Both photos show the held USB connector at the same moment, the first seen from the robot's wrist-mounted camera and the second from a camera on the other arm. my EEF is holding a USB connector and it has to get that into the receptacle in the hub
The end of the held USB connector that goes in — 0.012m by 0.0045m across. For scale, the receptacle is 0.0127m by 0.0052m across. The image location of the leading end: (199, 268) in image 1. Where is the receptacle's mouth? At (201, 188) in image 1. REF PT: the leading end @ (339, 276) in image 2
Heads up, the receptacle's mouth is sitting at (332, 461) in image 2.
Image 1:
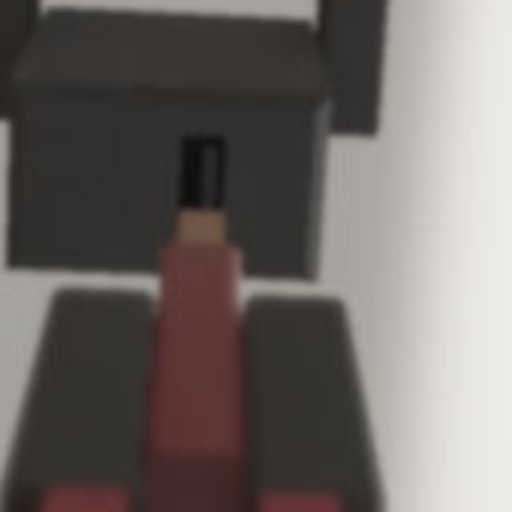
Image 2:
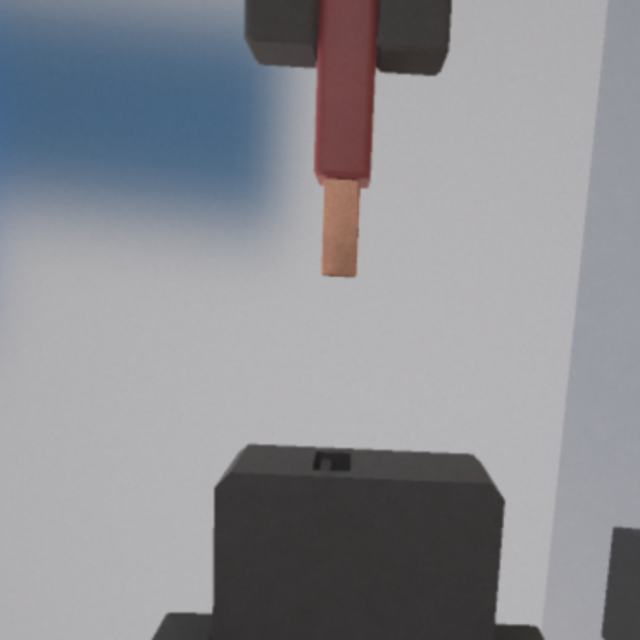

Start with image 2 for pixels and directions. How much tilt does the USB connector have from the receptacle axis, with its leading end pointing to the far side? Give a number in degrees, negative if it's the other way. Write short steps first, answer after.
If it were straight, the USB connector would be seen about 90° from end-on
It's seen about 90° from end-on
Its tail end leans 90 - 90 = 0°
So: 0
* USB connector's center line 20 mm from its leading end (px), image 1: (196, 352)
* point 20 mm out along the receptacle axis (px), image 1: (199, 250)
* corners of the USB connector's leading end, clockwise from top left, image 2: (320, 275), (324, 275), (356, 277), (356, 277)
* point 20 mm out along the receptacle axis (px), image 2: (338, 315)
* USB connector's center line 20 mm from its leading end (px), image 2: (345, 117)
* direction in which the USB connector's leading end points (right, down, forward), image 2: [-0.05, 0.98, 0.21]
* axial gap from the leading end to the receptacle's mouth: 25.0 mm
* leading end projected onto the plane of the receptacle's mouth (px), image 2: (332, 461)
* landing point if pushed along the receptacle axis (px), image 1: (201, 188)
